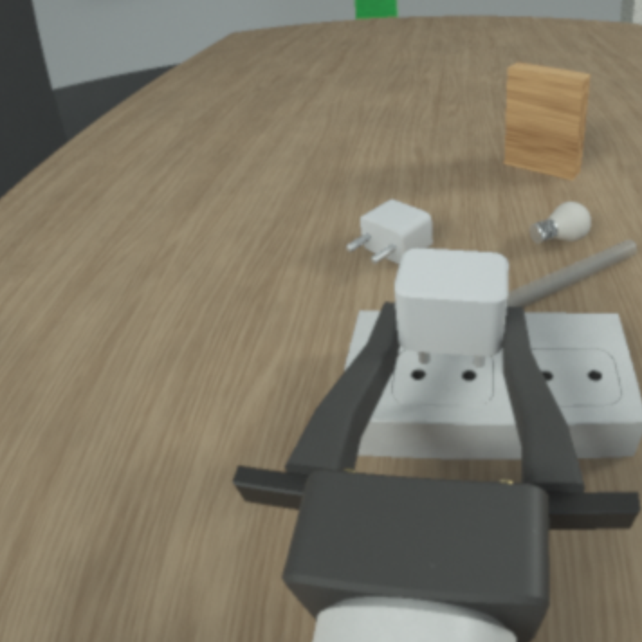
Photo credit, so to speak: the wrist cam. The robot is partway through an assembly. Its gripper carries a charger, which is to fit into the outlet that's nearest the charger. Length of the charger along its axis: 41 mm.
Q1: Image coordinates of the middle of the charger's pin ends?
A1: (451, 362)

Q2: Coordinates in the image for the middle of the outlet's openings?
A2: (443, 375)

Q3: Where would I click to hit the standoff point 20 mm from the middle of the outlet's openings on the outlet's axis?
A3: (441, 336)

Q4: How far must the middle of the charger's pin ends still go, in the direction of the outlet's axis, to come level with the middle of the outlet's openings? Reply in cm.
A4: 1.34 cm

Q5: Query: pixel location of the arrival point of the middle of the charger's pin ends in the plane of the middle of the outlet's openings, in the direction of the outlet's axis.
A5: (452, 387)

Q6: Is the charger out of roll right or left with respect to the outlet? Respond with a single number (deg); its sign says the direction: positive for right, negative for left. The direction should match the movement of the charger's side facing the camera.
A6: -2

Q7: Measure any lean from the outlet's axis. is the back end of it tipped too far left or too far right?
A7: right

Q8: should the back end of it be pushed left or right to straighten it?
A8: left

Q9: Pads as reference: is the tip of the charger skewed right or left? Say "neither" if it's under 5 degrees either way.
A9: neither

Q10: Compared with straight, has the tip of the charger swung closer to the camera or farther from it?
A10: farther

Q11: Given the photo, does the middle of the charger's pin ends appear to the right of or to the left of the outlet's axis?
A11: Right

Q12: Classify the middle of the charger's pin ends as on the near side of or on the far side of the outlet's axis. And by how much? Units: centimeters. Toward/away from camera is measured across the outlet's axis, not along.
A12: 0.65 cm to the near side

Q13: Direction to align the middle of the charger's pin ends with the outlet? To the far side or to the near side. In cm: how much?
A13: 0.65 cm to the far side
